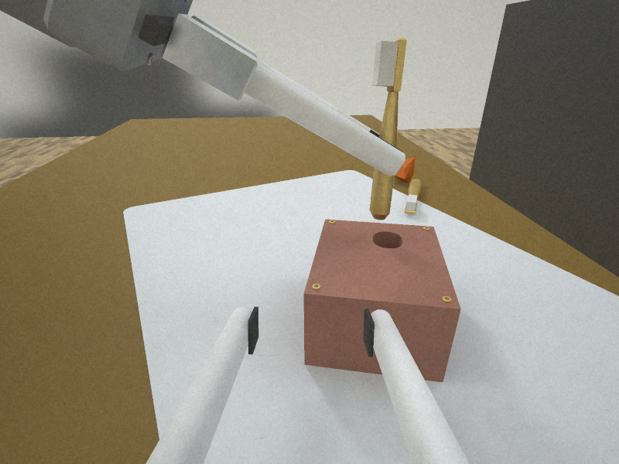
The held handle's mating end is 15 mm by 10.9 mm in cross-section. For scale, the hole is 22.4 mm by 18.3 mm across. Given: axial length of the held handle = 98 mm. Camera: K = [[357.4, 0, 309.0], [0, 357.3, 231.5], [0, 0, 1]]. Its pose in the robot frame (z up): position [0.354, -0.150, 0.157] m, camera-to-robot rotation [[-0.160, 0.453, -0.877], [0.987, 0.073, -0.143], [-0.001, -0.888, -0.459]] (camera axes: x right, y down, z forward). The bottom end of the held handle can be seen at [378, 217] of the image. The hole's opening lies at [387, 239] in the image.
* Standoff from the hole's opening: 15 mm
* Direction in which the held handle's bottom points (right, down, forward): [-0.05, 0.94, 0.33]

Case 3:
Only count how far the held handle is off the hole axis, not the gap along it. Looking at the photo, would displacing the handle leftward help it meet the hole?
No
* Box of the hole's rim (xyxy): [372, 231, 402, 248]

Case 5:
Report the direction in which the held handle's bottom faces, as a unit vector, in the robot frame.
[0.14, -0.02, -0.99]

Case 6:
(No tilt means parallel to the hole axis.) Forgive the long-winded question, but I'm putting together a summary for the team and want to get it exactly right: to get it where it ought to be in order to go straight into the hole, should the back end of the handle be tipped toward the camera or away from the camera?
Toward

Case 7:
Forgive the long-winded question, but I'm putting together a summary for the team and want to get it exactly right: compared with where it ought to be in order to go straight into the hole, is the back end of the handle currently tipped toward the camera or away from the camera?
Away

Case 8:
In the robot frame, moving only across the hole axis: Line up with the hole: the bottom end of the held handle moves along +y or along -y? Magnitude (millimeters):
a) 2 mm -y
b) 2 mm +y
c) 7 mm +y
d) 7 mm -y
c

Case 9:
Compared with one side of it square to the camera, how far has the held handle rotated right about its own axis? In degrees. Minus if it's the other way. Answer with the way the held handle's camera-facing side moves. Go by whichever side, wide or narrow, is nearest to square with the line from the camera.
+20

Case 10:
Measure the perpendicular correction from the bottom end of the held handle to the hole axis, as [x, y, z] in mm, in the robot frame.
[0.0, 6.8, 0.0]
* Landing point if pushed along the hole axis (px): [376, 238]
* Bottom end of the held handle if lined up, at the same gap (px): [389, 218]

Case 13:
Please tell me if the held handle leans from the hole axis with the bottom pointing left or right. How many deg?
Left, 1°

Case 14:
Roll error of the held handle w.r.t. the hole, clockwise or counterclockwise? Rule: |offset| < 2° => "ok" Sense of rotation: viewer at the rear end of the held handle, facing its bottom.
Counterclockwise
